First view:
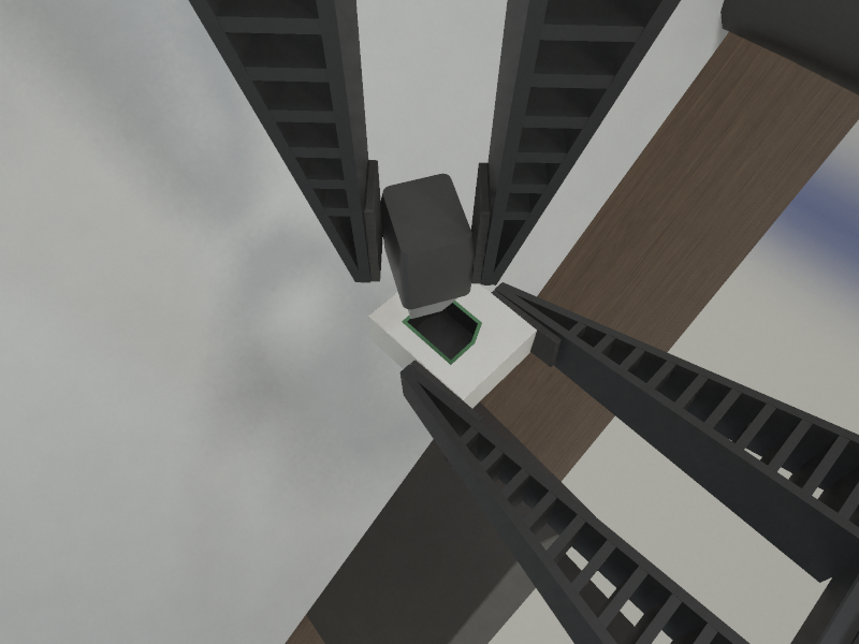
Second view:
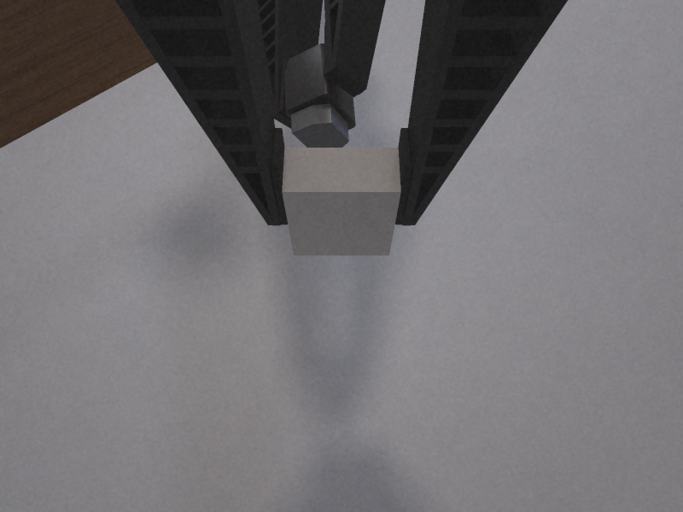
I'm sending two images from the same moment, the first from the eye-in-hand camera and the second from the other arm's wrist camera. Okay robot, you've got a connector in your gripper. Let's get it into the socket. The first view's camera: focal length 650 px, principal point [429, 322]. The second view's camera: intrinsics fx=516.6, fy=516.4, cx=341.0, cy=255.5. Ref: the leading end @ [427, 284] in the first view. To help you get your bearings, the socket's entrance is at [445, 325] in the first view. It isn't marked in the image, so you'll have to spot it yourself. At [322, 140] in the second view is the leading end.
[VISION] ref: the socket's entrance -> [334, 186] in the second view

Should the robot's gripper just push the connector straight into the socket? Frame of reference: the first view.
Not yet. Swing the connector's rear end 4° farther from the camera, pivoting on its leading end. Roll it 29° counterclockwise, as seen from its rear end. Shift the connector 6 mm right. Then slide it straight in.

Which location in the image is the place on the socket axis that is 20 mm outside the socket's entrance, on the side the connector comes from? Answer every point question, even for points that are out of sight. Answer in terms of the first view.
[448, 290]

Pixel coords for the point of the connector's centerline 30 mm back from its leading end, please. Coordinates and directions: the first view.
[426, 222]

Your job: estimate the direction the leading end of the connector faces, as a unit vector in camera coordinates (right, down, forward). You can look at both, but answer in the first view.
[0.00, 0.44, 0.90]

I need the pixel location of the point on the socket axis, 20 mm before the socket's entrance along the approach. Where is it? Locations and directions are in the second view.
[334, 139]

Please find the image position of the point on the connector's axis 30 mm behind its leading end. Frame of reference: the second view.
[319, 76]

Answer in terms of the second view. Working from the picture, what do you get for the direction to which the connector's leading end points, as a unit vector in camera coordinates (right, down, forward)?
[0.06, 0.91, -0.41]

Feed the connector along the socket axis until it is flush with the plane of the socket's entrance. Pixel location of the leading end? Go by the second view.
[321, 193]

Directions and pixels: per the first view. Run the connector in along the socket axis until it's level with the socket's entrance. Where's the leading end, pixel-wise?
[426, 325]

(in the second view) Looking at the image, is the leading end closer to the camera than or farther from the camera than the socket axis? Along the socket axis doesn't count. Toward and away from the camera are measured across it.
Farther

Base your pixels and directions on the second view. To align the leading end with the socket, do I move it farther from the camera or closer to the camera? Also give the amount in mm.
Closer, 4 mm
